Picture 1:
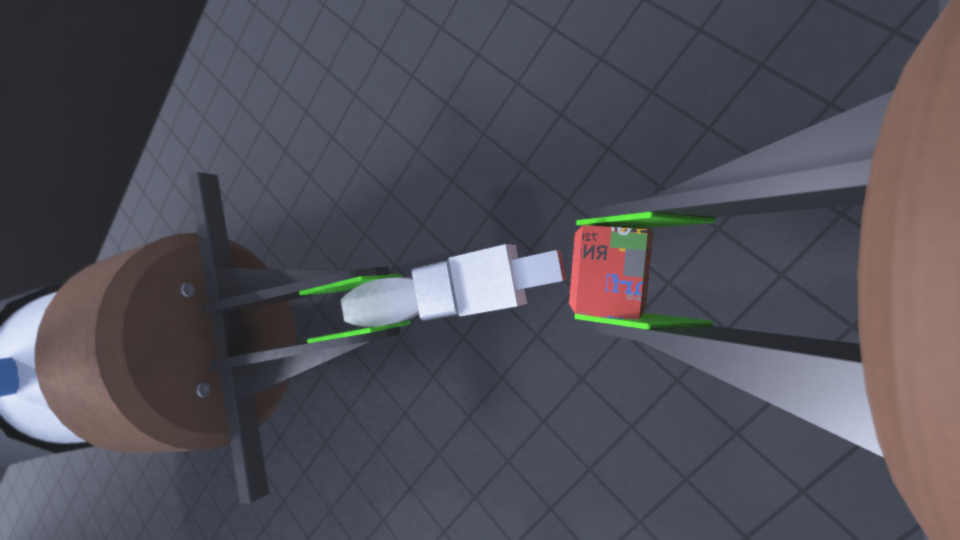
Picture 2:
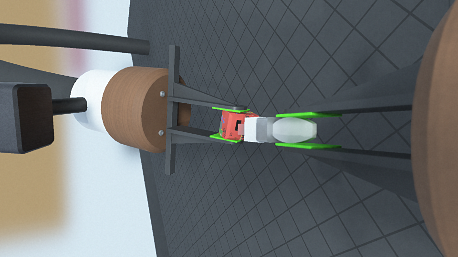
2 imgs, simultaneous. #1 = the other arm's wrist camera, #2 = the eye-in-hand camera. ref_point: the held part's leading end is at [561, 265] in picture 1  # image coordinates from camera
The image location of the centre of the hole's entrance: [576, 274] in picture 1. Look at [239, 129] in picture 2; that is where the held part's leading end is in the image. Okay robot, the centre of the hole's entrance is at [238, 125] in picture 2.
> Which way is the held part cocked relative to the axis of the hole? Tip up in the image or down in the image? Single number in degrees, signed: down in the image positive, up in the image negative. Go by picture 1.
-16.4

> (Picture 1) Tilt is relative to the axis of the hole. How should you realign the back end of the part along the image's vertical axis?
Tilt it up

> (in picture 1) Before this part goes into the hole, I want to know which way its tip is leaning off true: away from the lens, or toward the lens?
Toward the lens

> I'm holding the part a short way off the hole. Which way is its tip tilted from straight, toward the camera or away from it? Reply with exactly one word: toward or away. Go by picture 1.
toward

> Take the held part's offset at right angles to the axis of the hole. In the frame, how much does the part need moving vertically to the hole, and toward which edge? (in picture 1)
2 mm, toward the bottom edge

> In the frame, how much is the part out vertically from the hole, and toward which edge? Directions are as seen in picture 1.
2 mm, toward the top edge

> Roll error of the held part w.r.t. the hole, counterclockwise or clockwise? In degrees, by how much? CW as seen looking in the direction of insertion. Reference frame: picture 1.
counterclockwise, 2.5 deg

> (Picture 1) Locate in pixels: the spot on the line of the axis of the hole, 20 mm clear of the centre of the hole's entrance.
[498, 266]

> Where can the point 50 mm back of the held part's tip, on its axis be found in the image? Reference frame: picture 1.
[397, 299]

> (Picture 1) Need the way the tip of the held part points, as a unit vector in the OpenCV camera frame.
[0.87, -0.19, -0.45]

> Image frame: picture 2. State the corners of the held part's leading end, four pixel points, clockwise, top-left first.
[237, 124], [242, 124], [241, 134], [237, 134]

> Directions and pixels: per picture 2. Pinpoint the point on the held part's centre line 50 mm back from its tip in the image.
[286, 130]

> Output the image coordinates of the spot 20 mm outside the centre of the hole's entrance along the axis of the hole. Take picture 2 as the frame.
[250, 133]

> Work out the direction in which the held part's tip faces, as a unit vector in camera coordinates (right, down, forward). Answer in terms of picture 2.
[-0.45, -0.01, 0.89]

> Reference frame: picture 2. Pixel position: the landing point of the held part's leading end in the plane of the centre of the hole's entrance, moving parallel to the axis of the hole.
[237, 127]

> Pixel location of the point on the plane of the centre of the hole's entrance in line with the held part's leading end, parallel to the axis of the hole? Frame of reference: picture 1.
[576, 266]
